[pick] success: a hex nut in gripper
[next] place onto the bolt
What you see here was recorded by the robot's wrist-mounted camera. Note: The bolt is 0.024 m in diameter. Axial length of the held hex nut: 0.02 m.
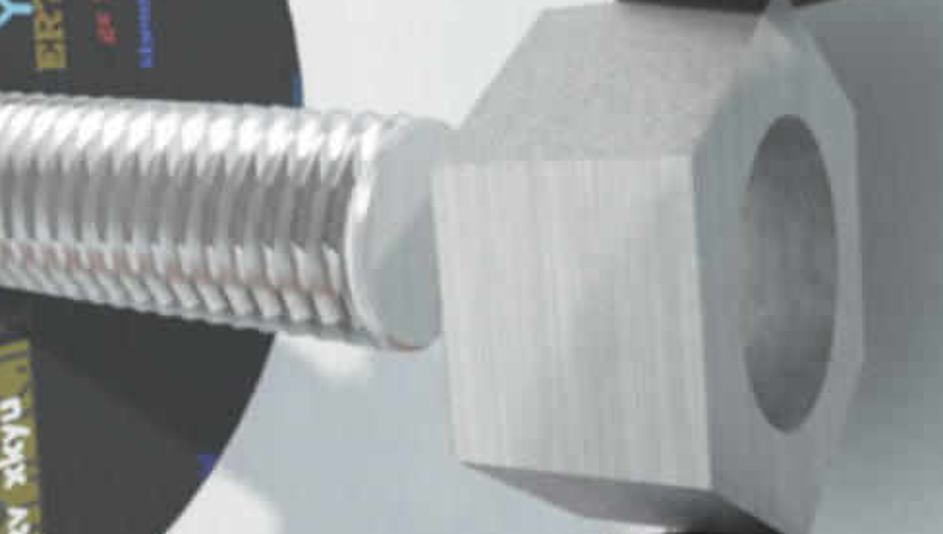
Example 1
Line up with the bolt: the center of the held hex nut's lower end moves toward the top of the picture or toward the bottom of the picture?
Up

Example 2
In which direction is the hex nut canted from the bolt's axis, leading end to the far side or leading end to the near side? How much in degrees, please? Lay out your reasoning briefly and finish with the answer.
If it were straight, the hex nut would be seen about 63° from end-on
It's seen about 62° from end-on
Its rear end leans 63 - 62 = 1° to the near side, so its leading end points to the far side
So: 1° to the far side

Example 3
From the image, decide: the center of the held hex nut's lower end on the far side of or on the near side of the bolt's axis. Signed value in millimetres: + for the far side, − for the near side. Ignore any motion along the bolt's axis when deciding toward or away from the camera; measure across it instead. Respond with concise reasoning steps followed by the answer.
Leading end at (558, 270), bolt at (428, 235)
Gap along the axis ≈ 17.6 mm
Pushed straight on, it lands at (392, 250)
Its miss has a component of 33.6 px to the near side
Scale that way ≈ 5.83 px/mm
Offset = 33.6 / 5.83 = 5.8 mm
So: -5.8

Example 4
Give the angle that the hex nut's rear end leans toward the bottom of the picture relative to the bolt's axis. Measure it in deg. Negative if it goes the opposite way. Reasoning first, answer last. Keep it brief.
Leading end at (558, 270)
20 mm back along its center line: (787, 273)
If it were straight, that would be at (787, 297)
The difference has a component of 24.0 px toward the top of the picture
At about 12.87 px/mm, that's 24.0 / 12.87 = 1.9 mm
Its rear end leans asin(1.9 / 20) = 5° that way, so its leading end points toward the bottom of the picture
So: -5
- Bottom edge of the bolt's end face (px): (415, 346)
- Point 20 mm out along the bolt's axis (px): (615, 256)
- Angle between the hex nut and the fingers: 28°
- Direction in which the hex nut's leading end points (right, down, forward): [-0.83, -0.01, 0.55]
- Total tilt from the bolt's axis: 5°
